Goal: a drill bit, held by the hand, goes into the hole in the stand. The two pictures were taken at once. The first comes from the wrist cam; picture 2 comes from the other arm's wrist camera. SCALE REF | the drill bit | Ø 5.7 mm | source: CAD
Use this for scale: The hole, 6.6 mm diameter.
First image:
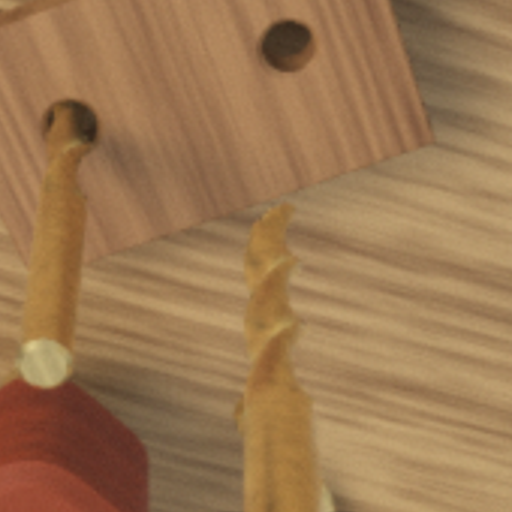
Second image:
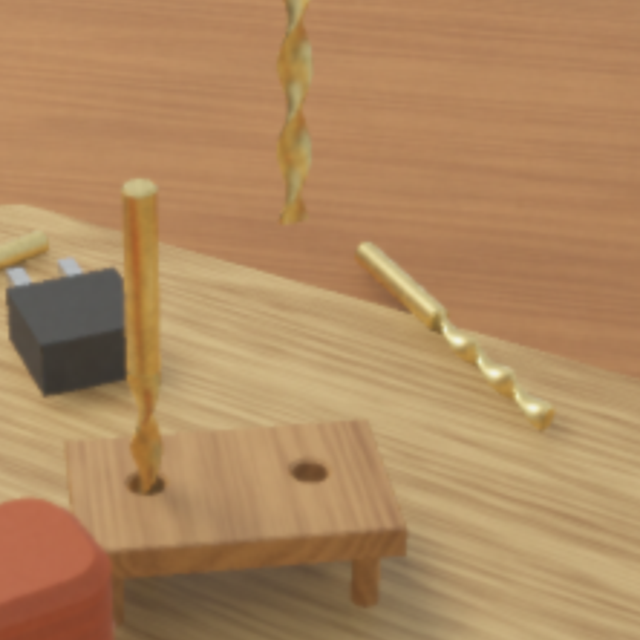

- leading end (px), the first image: [272, 223]
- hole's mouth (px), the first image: [288, 49]
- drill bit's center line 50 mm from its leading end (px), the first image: [282, 464]
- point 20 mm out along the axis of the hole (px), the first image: [297, 115]
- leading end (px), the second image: [293, 220]
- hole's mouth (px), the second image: [309, 470]
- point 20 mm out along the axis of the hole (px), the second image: [312, 374]
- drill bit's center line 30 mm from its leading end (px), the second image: [295, 41]
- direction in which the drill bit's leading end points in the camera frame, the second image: [0.02, 0.90, 0.43]
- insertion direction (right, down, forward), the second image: [0.02, 0.86, 0.52]
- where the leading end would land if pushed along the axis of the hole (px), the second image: [287, 464]
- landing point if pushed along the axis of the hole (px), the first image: [254, 42]
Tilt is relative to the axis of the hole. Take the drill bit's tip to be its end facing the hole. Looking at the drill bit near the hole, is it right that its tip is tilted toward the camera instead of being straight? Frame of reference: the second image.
Yes
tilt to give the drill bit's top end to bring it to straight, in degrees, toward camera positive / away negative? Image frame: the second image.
+6°
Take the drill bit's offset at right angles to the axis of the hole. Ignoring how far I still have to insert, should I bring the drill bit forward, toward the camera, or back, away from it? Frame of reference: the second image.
I should bring it forward.
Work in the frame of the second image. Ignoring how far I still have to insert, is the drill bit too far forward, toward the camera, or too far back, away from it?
It's too far back.
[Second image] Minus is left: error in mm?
-4 mm
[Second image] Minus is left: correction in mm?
4 mm
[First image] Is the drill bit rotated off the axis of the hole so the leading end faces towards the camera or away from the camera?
away
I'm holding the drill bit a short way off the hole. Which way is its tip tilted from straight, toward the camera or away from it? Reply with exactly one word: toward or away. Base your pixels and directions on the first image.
away
